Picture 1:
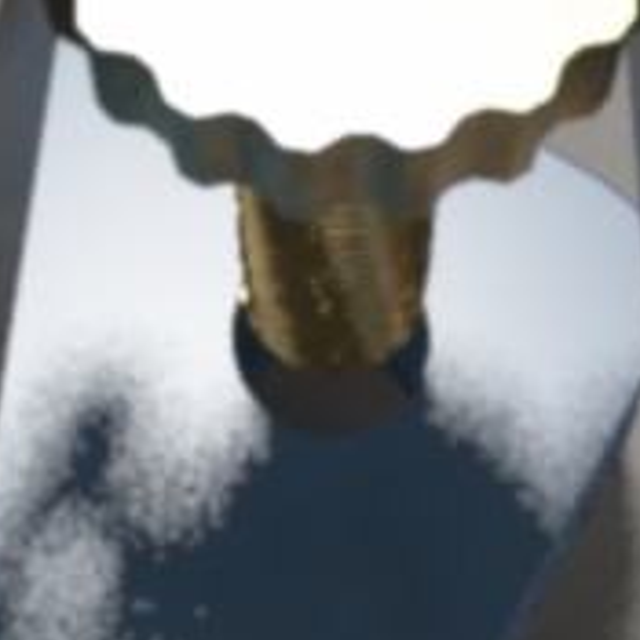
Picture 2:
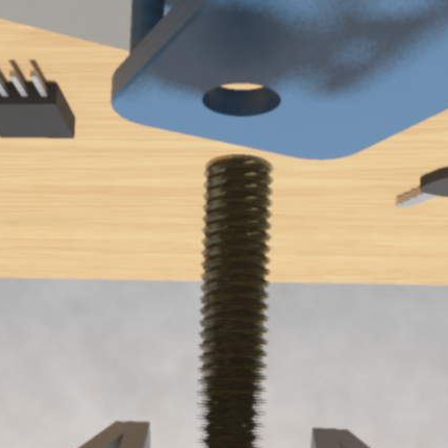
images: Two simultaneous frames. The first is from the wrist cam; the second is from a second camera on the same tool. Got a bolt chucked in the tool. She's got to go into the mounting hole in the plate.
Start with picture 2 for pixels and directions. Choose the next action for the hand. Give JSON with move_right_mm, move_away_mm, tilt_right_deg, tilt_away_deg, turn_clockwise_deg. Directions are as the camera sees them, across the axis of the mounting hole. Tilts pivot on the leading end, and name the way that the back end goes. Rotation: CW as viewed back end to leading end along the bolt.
{"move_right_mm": 0.1, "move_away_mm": -0.1, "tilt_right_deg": 0, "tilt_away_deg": 0, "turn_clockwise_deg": 0}

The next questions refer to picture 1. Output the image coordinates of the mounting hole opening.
(330,335)

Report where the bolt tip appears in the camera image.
(333,285)

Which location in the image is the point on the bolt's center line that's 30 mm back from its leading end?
(339,90)

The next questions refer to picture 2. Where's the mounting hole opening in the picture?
(241,100)

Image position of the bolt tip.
(238,165)

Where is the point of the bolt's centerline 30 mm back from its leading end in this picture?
(232,376)

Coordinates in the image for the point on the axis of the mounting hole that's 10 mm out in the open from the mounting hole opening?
(239,169)

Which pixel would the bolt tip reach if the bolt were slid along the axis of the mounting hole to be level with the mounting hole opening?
(240,101)

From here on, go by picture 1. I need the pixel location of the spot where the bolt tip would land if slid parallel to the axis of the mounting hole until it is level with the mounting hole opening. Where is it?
(331,333)

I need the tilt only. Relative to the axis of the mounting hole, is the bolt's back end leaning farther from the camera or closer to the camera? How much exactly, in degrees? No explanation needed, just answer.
Closer, 0.1°
